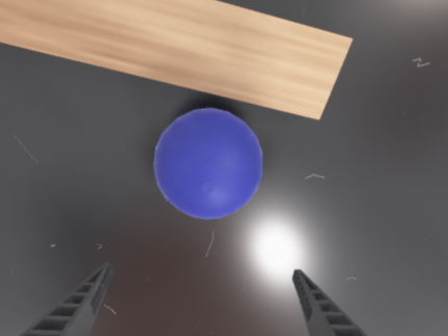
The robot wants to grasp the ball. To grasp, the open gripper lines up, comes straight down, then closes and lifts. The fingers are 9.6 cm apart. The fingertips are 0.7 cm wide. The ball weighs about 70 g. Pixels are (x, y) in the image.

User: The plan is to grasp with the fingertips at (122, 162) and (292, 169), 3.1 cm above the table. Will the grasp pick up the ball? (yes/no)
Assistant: yes
